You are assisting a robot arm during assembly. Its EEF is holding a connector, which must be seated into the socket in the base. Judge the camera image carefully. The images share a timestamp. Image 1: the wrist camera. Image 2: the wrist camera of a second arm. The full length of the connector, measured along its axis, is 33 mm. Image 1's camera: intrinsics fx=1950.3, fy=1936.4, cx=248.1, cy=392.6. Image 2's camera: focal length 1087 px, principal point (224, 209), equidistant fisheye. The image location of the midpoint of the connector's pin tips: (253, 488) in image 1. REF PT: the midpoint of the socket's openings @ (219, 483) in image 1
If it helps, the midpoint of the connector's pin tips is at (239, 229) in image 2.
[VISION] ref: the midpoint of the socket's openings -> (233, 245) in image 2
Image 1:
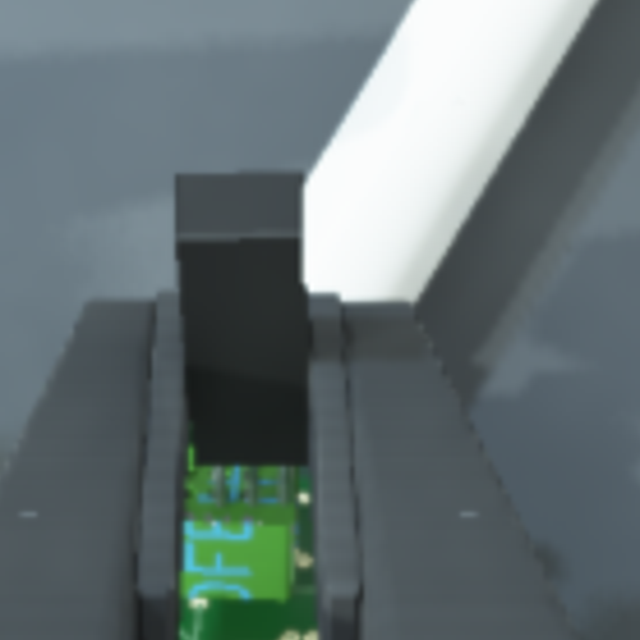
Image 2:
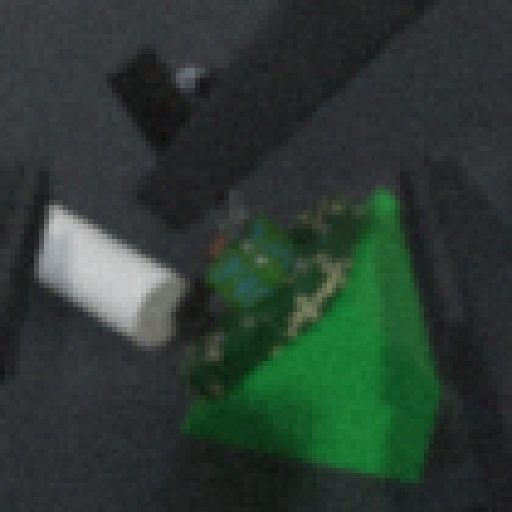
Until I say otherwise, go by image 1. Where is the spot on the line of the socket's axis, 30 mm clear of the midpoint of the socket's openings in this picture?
(213, 155)

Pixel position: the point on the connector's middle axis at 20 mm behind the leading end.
(246, 325)

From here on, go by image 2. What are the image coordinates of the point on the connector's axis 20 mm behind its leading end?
(172, 127)

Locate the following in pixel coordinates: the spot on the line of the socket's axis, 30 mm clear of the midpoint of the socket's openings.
(93, 116)

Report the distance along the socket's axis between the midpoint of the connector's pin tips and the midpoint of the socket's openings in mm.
1 mm

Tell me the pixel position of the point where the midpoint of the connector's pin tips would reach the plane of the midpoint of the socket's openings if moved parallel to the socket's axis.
(242, 232)

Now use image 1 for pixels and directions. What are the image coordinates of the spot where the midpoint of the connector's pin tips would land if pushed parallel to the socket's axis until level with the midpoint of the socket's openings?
(253, 495)

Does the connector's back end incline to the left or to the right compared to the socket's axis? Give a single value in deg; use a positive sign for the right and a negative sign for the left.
-2

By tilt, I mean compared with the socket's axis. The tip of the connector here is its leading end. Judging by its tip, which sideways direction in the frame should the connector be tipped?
Left

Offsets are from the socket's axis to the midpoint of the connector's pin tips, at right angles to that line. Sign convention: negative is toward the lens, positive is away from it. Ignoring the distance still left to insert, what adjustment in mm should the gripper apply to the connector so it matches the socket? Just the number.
2

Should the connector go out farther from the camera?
Yes

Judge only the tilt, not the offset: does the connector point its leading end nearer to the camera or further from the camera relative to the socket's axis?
Further

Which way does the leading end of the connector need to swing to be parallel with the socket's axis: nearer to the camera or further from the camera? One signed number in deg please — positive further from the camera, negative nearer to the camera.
-15

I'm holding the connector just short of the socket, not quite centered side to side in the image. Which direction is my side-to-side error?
Rightward.

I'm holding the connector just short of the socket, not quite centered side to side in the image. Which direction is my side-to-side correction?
Leftward.

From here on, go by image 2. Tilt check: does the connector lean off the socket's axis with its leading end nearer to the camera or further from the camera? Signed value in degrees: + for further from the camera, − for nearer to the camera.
8
